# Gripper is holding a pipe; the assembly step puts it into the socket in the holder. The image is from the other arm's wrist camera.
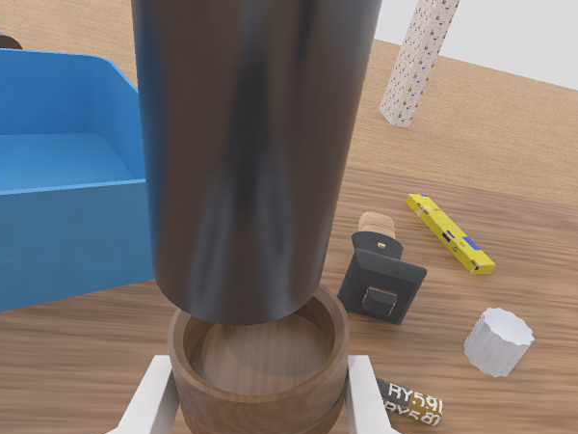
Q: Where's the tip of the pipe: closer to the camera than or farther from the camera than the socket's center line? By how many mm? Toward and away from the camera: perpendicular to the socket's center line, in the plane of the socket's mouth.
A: closer, 1.7 mm
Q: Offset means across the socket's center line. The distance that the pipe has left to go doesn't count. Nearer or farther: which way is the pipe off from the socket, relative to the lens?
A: Nearer
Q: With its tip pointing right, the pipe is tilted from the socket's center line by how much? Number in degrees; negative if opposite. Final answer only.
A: -6.8
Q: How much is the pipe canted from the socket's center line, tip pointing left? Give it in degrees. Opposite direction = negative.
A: 6.8
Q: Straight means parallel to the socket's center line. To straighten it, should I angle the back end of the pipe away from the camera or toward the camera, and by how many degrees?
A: Away from the camera, 5.0 degrees
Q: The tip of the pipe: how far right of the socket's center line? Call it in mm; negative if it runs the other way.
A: -3.4
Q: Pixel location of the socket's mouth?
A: (259, 325)
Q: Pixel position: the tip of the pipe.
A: (239, 260)
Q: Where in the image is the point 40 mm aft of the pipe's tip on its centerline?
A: (252, 72)
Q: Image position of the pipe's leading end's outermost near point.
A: (242, 325)
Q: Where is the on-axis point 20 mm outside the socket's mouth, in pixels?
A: (255, 258)
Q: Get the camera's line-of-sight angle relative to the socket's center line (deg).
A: 44.4 deg
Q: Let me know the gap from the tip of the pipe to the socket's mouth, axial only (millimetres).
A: 21.3 mm
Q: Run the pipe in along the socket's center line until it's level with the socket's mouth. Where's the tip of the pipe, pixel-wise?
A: (245, 331)
